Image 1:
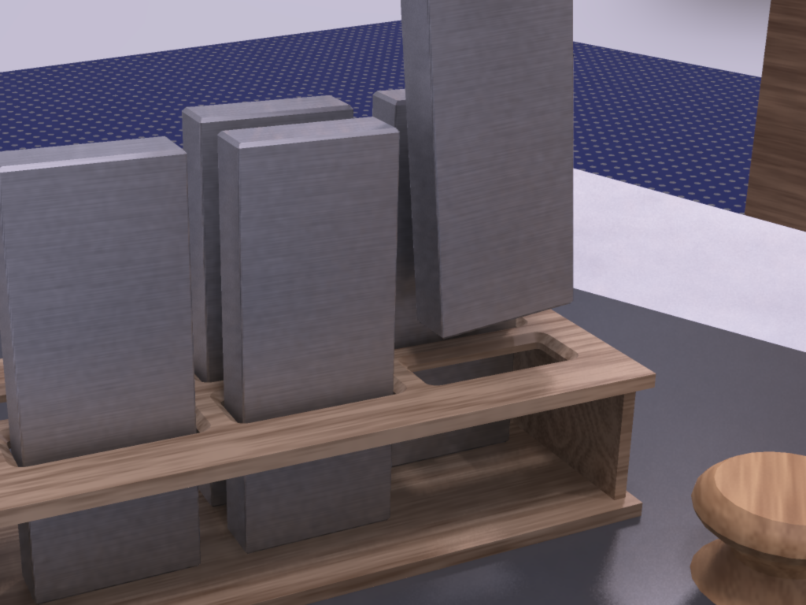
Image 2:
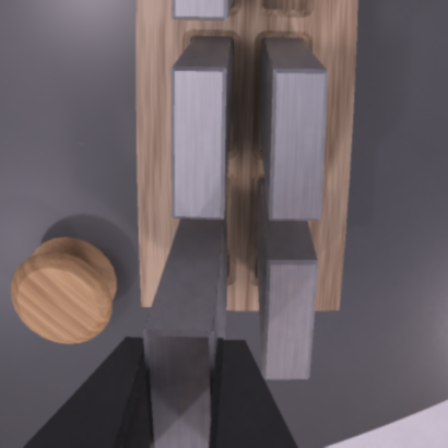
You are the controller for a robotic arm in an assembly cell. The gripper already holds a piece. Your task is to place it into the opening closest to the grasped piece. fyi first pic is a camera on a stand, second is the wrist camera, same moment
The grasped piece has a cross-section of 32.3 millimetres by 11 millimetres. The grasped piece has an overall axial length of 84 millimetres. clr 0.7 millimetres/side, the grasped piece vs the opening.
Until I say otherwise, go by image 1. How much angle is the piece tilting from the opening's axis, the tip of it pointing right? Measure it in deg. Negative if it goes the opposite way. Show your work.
Tip at (496, 313)
50 mm back along its center line: (489, 80)
If it were straight, that would be at (508, 77)
The difference has a component of 18.8 px left
At about 5.1 px/mm, that's 18.8 / 5.1 = 3.7 mm
Its tail end leans asin(3.7 / 50) = 4° that way, so its tip points right
Answer: +4
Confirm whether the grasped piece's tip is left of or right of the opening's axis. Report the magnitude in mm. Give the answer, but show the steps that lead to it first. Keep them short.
Tip at (496, 313), opening at (488, 357)
Gap along the axis ≈ 9.9 mm
Pushed straight in, it lands at (493, 356)
Its miss has a component of 4.7 px right
Scale that way ≈ 4.7 px/mm
Offset = 4.7 / 4.7 = 1.0 mm
Answer: 1.0 mm right
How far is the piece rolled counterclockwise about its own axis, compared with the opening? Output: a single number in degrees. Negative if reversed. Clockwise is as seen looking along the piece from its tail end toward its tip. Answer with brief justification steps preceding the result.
Across its tip, its midline runs from (431, 331) to (557, 296)
Matched to the opening, that would run from (431, 330) to (558, 296)
So it's rolled about 1° counterclockwise
Answer: +1
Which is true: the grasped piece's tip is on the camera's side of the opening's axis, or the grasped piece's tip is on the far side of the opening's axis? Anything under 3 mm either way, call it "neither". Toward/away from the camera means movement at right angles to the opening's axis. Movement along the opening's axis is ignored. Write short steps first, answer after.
Image 1: tip at (496, 313), opening at (488, 357)
Image 2: tip at (207, 248), opening at (209, 230)
Let g be the gap along the axis, d the offset away from image 1's camera, and s the offset to the right in image 1
s ≈ 1.0 mm
In image 1 it looks 9.4 mm out along the axis: 0.92 g + 0.4 d = 9.4
In image 2 it looks 0.1 mm across the axis (right is positive): 0.9 d - 0.44 s = 0.1
Solving: g = 10.0 mm, d = 0.6 mm
Answer: neither
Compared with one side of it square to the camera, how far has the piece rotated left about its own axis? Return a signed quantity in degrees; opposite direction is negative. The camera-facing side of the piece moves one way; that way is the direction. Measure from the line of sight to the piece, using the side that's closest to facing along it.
-32
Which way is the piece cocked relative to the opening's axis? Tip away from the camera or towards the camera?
away
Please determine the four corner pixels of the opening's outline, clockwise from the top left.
(405, 359), (539, 334), (571, 355), (433, 382)
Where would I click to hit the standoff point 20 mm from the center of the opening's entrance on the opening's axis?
(493, 269)
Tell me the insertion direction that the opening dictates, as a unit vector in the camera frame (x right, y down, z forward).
[-0.03, 0.93, 0.36]
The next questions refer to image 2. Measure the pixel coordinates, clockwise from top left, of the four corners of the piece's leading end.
(189, 196), (224, 196), (225, 297), (191, 296)
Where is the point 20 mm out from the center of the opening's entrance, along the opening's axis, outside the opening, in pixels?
(205, 259)
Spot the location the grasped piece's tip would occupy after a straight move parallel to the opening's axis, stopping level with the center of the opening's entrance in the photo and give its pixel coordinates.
(209, 234)
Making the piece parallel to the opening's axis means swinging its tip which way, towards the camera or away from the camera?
towards
